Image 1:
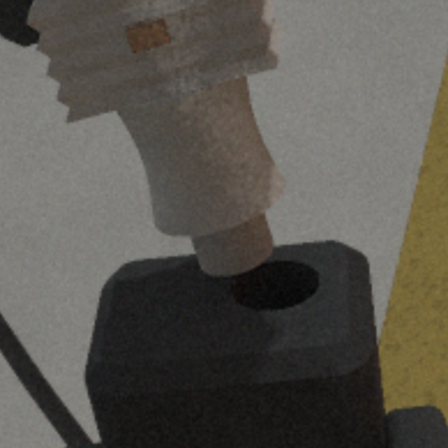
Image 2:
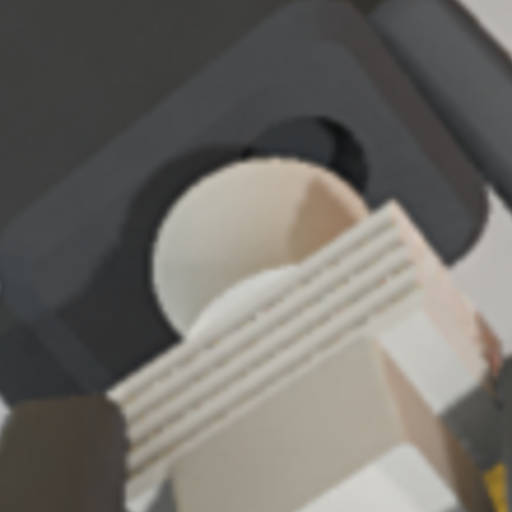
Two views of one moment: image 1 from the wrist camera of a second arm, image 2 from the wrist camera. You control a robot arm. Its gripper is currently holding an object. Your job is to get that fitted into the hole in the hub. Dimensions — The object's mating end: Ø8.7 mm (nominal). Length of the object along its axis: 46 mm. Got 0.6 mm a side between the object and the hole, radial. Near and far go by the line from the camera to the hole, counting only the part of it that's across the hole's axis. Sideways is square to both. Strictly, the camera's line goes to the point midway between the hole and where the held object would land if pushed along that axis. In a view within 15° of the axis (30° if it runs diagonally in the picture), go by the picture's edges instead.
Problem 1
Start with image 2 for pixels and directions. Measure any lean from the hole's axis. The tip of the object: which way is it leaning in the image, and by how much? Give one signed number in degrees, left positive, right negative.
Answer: -9°

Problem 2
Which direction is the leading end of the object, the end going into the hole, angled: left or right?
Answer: right

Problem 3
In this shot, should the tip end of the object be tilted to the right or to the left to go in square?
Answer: It should be tilted to the left.

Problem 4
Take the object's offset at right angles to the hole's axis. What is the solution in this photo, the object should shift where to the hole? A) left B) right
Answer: B

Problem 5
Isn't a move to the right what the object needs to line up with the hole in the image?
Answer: Yes

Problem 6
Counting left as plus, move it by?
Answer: -4.0 mm
